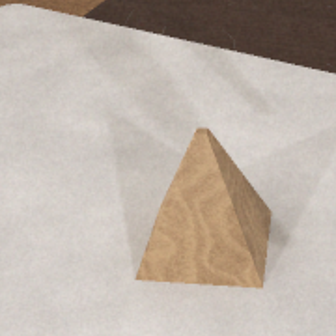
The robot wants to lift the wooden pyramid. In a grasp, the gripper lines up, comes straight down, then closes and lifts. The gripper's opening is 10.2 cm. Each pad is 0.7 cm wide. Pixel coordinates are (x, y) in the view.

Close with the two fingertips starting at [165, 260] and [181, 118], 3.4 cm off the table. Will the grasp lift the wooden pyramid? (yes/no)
yes
